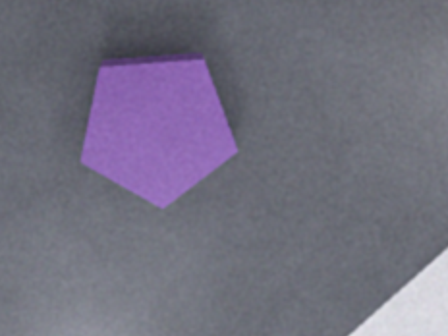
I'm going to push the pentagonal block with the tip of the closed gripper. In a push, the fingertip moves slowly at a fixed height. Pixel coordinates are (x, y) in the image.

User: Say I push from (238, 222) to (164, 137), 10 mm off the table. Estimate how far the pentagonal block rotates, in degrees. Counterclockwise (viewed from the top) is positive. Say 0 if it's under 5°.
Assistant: 0
